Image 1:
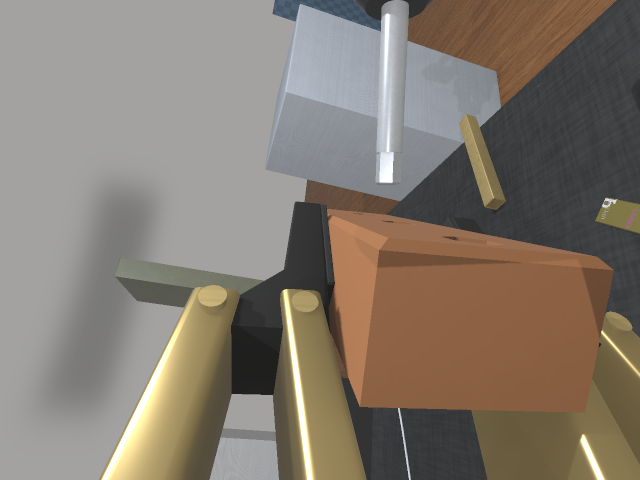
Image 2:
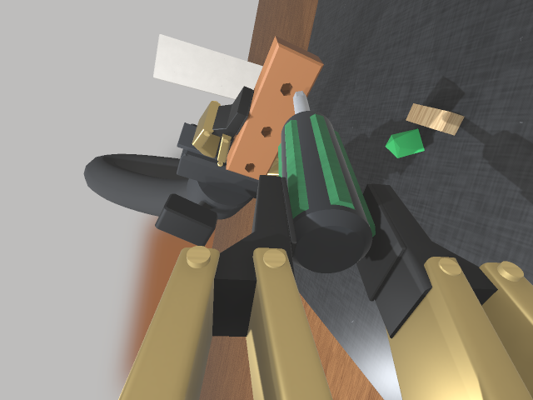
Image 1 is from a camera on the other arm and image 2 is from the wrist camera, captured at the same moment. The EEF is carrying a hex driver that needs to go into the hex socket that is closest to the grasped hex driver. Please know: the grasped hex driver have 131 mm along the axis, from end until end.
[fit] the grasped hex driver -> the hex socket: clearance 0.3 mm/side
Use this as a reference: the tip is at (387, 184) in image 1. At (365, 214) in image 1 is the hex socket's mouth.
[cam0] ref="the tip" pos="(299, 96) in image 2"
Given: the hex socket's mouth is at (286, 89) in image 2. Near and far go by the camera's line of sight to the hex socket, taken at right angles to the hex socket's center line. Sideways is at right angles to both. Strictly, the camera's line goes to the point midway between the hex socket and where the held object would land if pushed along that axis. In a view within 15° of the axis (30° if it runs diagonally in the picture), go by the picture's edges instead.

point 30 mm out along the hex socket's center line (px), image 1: (376, 120)
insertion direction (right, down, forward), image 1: [-0.10, 0.99, 0.12]
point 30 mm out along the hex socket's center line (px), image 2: (292, 107)
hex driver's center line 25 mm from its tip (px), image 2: (302, 111)
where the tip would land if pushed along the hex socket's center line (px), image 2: (297, 91)
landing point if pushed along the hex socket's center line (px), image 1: (383, 216)
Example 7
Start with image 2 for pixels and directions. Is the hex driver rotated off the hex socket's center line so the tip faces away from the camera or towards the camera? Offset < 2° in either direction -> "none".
away
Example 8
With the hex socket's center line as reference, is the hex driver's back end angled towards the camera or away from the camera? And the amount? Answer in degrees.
towards, 4°
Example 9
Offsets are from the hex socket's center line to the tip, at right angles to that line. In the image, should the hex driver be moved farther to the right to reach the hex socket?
No
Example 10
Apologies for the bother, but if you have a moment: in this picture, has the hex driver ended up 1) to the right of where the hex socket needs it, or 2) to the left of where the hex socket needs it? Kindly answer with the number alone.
1
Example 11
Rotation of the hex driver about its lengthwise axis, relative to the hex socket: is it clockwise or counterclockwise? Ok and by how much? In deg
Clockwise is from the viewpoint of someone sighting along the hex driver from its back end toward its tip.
counterclockwise, 1°
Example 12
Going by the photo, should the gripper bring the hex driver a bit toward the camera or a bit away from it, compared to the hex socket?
A bit toward the camera, 4 mm.
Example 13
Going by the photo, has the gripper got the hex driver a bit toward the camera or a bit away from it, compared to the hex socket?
A bit away from the camera, 4 mm.
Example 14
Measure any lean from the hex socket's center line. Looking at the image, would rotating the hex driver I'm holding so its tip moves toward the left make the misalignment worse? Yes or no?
No
